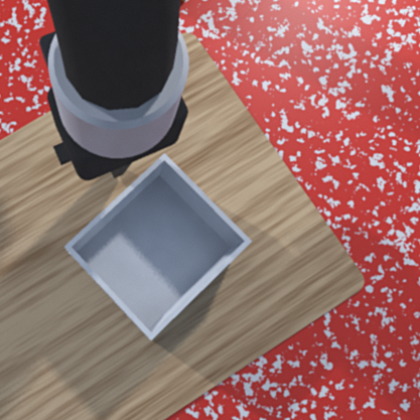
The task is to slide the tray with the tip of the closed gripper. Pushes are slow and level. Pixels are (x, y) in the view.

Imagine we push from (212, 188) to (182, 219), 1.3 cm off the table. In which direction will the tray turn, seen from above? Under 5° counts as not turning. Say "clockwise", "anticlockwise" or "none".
none
